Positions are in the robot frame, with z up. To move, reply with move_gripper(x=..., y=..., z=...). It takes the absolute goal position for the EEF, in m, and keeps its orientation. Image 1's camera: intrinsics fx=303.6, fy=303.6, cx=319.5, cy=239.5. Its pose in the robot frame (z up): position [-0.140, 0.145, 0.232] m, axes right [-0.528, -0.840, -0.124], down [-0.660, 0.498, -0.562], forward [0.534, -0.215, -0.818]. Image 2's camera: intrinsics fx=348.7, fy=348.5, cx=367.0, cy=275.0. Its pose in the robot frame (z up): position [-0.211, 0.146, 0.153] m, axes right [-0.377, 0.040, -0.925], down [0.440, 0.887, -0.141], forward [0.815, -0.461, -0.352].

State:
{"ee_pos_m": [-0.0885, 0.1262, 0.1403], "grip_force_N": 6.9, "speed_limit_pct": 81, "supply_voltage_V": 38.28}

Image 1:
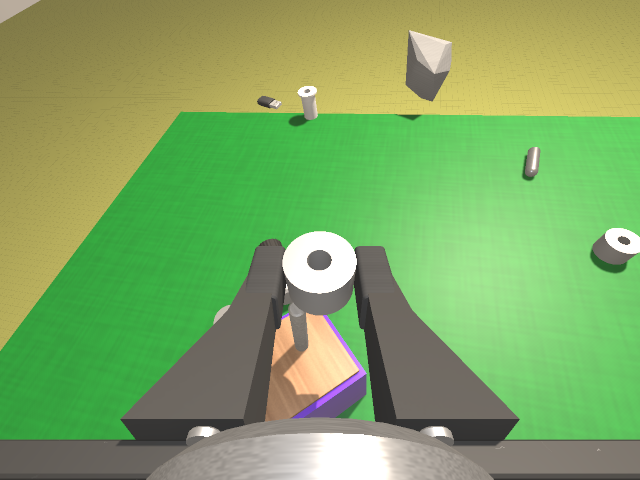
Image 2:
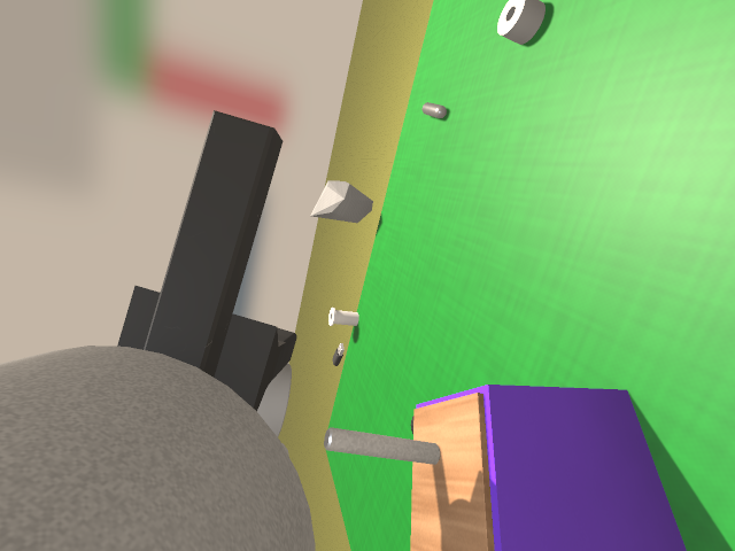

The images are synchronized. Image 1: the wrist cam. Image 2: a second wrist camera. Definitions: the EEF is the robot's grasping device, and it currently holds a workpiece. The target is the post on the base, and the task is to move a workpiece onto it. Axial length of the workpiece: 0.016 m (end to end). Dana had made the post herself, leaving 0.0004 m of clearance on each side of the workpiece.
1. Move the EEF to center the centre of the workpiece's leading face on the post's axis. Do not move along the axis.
move_gripper(x=-0.0835, y=0.1344, z=0.1415)
